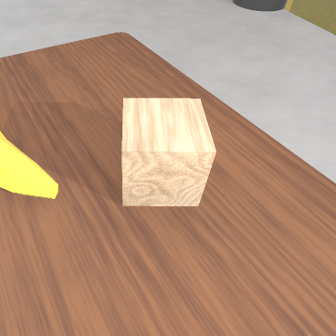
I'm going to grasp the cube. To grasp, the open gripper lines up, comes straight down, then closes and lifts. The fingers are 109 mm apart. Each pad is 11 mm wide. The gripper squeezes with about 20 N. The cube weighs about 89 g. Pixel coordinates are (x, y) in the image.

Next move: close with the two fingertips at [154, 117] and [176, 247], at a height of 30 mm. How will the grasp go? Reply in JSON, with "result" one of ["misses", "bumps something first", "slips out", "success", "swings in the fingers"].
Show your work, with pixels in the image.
Way in: clear.
The fingers overlap it by 24 mm from their tips.
Width at the pads: 52 mm
Once gripped, the pads press on it head-on.
Weight: about 89 g
Center of mass: [161, 152], 1 mm horizontally from the middle of where it's gripped
The pads can hold that.
Answer: {"result": "success"}
